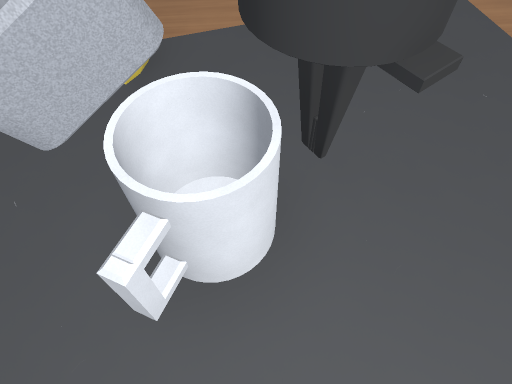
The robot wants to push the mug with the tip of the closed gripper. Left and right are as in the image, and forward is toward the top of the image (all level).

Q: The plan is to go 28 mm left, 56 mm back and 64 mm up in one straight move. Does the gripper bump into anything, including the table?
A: Yes
